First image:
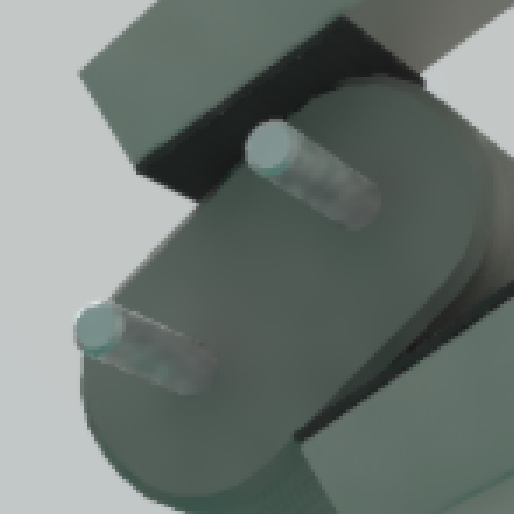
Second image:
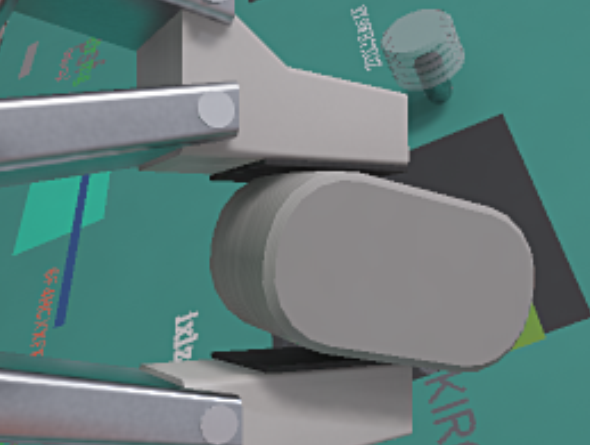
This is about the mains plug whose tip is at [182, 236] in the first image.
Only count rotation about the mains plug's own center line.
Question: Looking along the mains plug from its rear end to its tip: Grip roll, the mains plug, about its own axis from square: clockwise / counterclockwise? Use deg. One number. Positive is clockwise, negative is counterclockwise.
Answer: 11
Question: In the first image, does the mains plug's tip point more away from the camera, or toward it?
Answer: toward
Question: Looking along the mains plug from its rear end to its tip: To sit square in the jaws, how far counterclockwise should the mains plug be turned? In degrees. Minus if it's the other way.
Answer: 11
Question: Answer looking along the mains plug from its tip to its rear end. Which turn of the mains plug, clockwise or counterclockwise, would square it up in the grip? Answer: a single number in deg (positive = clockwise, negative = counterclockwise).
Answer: 11
